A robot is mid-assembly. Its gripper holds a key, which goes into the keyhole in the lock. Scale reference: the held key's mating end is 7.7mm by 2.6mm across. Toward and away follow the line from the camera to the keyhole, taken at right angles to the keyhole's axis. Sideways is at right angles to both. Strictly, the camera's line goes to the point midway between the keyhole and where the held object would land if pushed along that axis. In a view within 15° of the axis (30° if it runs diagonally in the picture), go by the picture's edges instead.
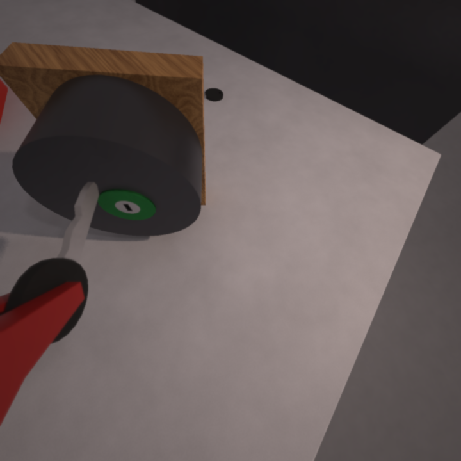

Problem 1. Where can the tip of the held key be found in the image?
(92, 183)
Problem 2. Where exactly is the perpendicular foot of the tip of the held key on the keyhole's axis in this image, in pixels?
(125, 220)
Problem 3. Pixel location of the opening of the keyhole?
(127, 207)
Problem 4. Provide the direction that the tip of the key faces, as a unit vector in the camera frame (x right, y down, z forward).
[-0.03, -0.90, 0.43]
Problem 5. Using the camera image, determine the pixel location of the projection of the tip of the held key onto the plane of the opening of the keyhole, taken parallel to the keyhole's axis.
(97, 168)
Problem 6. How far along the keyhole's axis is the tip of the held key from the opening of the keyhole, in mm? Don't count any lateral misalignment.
8.8 mm
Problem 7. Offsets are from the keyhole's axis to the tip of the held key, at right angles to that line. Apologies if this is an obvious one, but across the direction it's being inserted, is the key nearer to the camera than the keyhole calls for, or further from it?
nearer
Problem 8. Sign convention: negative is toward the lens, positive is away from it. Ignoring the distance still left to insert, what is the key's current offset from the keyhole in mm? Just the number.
-27.4
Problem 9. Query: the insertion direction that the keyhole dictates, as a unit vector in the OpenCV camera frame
[-0.03, -0.90, 0.44]
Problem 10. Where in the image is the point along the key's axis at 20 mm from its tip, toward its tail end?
(79, 225)
